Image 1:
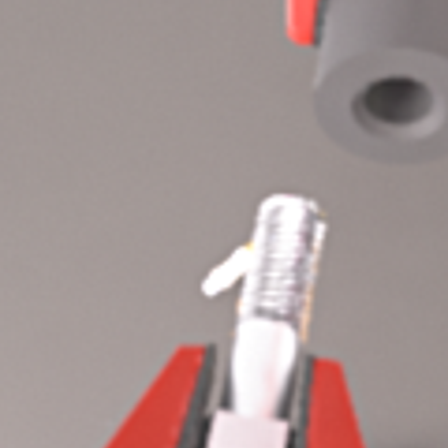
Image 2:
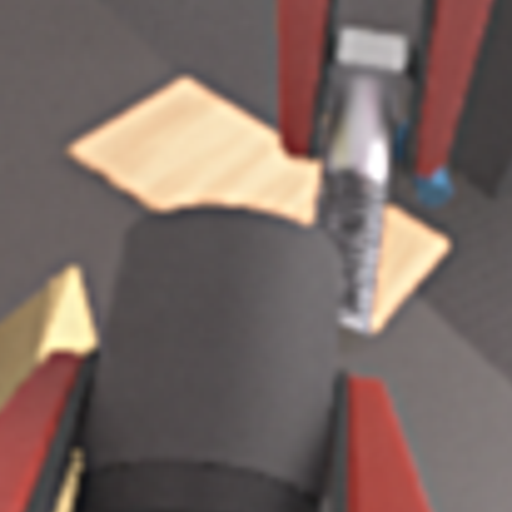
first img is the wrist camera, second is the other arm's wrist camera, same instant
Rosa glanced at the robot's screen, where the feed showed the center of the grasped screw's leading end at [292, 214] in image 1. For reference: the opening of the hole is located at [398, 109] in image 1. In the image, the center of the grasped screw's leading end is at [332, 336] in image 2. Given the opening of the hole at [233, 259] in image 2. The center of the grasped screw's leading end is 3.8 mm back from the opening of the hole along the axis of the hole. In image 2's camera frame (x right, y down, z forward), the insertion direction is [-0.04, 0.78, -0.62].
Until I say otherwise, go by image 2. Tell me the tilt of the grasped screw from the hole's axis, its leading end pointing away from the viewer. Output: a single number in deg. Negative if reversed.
-1
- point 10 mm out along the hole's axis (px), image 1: [396, 154]
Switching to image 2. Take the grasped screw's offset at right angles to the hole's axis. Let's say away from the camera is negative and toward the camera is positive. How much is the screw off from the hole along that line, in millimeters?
-28.6 mm
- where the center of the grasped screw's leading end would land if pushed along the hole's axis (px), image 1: [294, 198]
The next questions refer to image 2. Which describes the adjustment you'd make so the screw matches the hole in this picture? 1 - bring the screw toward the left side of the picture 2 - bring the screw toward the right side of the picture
1
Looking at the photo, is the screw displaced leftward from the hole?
No
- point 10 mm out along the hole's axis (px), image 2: [242, 193]
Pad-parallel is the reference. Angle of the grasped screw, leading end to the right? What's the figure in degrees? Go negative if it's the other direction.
-3
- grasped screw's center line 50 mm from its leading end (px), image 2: [368, 70]
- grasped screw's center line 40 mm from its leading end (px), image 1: [253, 417]
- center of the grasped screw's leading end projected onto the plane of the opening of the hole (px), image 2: [330, 359]
